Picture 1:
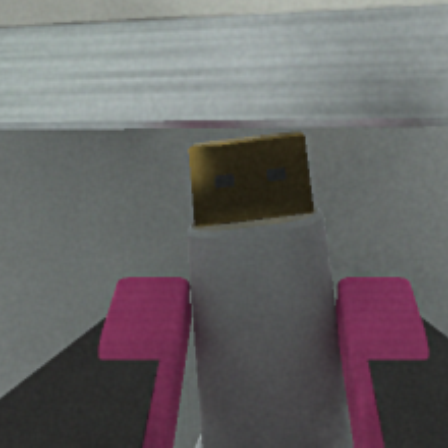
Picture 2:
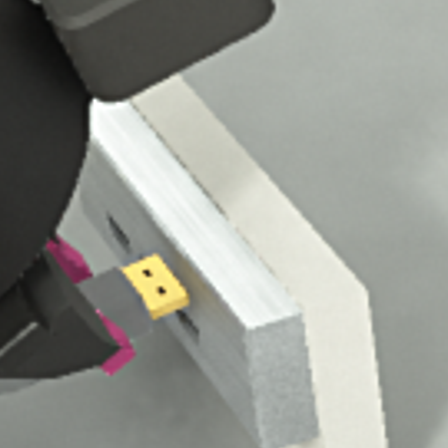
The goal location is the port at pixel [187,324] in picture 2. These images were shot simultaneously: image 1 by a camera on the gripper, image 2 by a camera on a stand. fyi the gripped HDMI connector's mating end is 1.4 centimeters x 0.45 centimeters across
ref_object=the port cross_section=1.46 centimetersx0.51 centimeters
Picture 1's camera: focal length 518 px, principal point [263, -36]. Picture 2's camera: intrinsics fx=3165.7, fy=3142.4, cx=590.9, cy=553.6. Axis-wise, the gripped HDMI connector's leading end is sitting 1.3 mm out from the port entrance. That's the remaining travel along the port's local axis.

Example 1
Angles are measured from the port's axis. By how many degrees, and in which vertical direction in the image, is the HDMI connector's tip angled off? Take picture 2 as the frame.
7° up
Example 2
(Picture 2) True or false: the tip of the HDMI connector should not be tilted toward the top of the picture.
True
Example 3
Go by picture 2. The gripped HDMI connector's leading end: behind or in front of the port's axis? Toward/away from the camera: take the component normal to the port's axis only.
in front
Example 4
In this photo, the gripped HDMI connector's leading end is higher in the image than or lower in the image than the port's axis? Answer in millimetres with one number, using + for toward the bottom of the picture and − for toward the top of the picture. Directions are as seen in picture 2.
-9.2
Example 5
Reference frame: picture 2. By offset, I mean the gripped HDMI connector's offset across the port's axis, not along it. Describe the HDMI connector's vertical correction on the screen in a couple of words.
Move it down
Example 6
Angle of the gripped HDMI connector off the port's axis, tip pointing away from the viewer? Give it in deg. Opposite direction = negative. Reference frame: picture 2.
2
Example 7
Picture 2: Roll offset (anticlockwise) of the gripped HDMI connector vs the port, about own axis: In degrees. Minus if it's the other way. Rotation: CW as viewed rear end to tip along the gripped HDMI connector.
-13
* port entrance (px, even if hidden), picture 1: [264, 126]
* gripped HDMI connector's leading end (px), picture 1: [247, 138]
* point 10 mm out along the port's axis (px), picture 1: [265, 201]
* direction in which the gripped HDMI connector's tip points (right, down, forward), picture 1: [-0.11, -0.97, 0.23]
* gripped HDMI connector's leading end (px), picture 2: [174, 281]
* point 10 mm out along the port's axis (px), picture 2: [142, 338]
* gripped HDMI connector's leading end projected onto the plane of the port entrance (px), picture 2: [180, 279]
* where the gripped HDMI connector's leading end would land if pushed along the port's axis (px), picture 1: [247, 127]
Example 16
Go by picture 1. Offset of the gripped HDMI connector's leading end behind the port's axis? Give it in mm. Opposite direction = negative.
-10.7
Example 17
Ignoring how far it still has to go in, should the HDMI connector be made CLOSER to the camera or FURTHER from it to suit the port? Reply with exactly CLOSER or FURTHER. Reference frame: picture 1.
FURTHER
